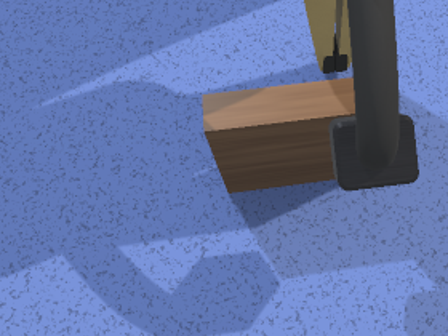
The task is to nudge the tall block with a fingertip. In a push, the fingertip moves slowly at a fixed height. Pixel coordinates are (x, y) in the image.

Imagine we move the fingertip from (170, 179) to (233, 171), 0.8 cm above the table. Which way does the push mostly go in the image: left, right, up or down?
right

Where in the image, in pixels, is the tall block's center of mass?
(290, 139)

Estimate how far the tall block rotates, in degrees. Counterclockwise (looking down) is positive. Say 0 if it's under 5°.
0
